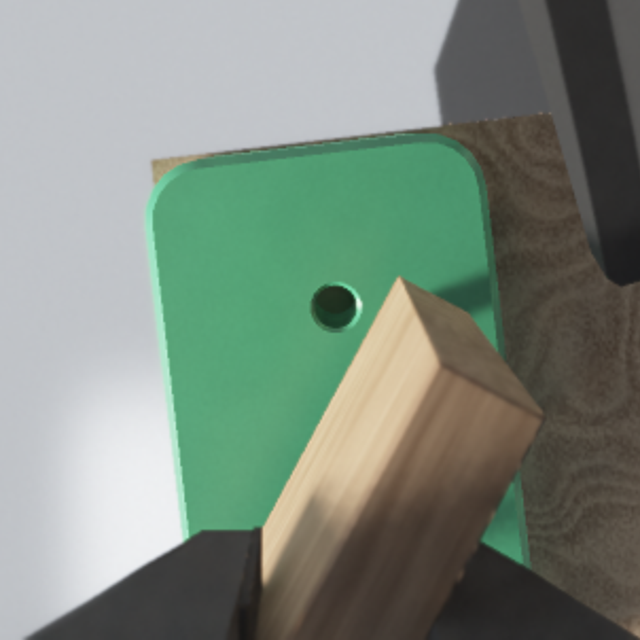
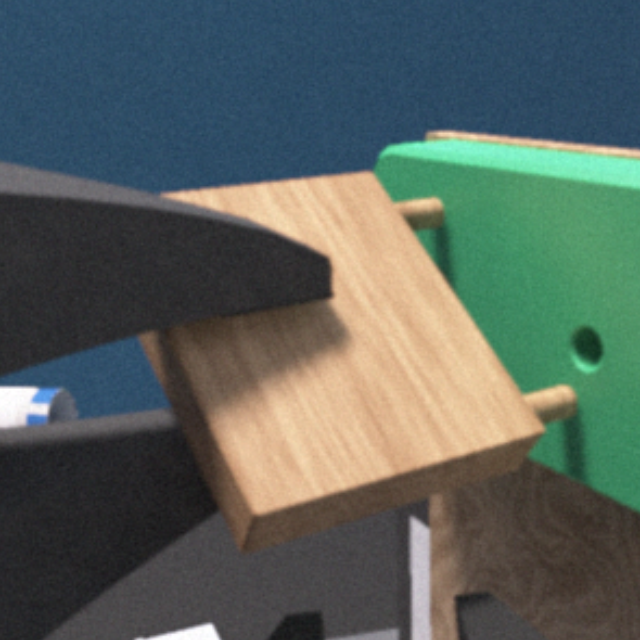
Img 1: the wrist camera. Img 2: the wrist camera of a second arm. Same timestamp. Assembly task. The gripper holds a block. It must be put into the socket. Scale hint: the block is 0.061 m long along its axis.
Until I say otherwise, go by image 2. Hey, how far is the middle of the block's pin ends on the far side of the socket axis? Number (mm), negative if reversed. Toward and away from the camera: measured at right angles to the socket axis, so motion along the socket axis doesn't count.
-2.1
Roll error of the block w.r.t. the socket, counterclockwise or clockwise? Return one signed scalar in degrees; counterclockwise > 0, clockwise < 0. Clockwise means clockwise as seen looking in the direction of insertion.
-35
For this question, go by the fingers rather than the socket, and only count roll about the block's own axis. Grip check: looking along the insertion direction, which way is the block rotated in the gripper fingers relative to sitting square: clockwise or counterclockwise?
Clockwise
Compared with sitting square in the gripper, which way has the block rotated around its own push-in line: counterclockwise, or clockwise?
It has rotated clockwise, by 28 degrees.
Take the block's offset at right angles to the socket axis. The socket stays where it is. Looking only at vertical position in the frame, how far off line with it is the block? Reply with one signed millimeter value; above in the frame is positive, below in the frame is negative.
+2.7 mm
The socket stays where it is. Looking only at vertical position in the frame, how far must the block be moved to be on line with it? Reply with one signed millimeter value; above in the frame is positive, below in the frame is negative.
-2.7 mm
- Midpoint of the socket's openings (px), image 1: (353, 459)
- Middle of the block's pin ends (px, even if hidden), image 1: (331, 454)
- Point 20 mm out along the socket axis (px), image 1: (357, 511)
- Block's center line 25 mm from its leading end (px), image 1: (330, 521)
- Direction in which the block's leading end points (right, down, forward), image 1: [0.00, 0.00, 1.00]
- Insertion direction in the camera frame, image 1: [0.00, 0.00, 1.00]
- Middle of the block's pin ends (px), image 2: (499, 301)
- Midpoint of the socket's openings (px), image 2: (496, 318)
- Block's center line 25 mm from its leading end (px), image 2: (379, 325)
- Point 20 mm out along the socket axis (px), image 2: (402, 337)
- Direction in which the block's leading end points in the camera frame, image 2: [0.84, -0.24, 0.48]
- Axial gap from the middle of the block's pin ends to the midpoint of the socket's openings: 0.2 mm
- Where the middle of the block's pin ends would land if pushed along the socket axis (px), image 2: (500, 301)
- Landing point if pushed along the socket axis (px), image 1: (331, 454)
